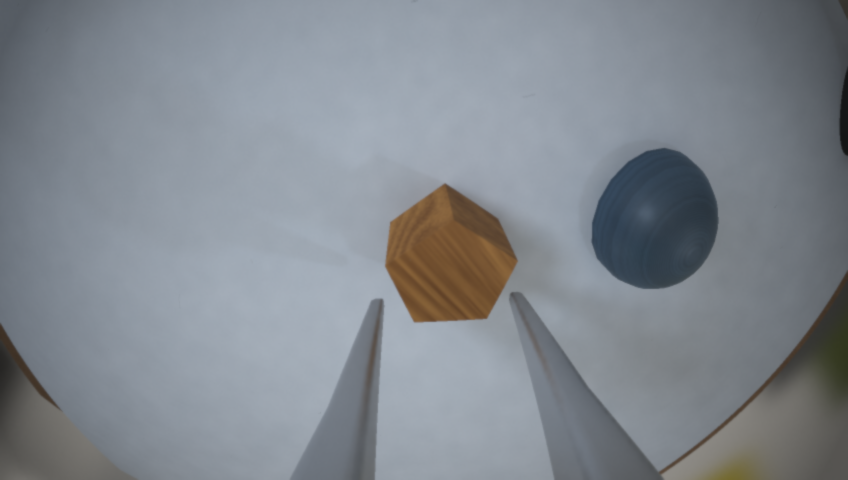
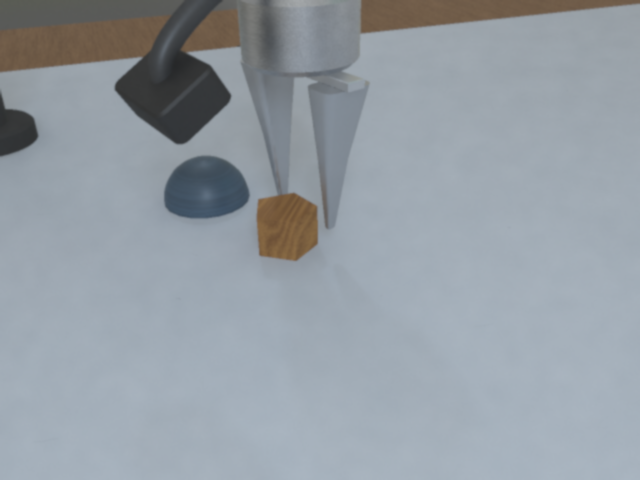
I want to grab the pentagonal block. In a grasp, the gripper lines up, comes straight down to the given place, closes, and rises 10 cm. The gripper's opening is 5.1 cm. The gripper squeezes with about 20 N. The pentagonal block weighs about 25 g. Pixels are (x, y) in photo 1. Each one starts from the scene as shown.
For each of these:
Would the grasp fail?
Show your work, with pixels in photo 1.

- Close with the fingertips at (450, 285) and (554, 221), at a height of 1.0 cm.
Way in: a finger hits the pentagonal block at (452, 317).
Answer: Yes.

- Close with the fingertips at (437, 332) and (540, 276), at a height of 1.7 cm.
Way in: clear.
Between the pads: nothing. They close 0.4 cm to the side of it.
Answer: Yes.

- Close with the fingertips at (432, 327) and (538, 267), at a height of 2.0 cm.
Way in: clear.
The fingers overlap it by 1.1 cm from their tips.
They meet a corner or a slope.
That's too steep for friction to hold.
Answer: Yes.
